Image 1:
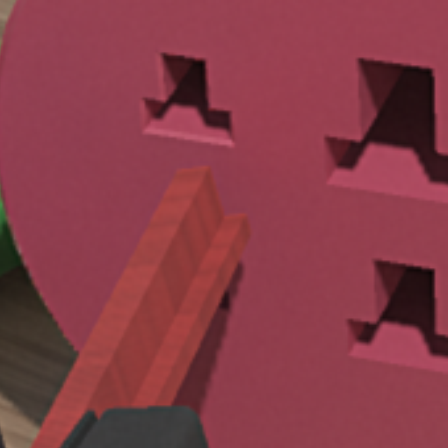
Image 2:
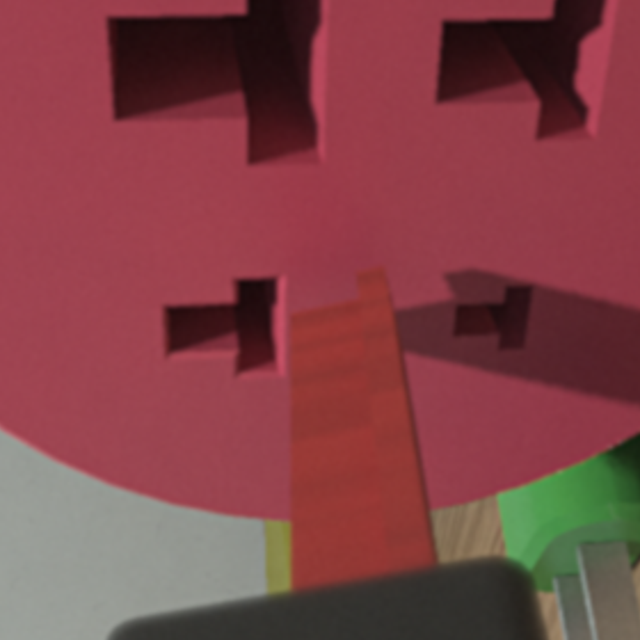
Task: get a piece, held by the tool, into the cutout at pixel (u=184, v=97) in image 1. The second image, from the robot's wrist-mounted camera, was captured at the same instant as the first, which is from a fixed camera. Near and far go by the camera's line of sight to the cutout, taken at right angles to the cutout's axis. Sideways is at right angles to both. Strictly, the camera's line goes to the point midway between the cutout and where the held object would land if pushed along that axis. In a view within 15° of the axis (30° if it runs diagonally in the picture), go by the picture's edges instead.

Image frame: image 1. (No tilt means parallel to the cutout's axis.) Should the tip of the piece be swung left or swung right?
It should be swung right.
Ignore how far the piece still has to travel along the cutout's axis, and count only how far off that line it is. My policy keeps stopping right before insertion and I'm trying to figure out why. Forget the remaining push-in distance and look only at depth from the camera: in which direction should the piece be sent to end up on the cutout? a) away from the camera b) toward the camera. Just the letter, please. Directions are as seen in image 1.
b
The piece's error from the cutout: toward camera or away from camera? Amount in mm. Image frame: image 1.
Away from camera, 6.6 mm.
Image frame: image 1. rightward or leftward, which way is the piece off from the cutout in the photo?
rightward
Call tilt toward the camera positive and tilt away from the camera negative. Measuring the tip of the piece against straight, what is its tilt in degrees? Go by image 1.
-8°
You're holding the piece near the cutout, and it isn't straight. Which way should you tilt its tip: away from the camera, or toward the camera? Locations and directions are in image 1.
toward
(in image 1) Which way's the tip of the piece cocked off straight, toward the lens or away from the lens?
Away
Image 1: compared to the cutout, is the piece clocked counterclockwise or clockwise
counterclockwise
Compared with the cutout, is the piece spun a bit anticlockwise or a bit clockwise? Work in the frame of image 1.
anticlockwise
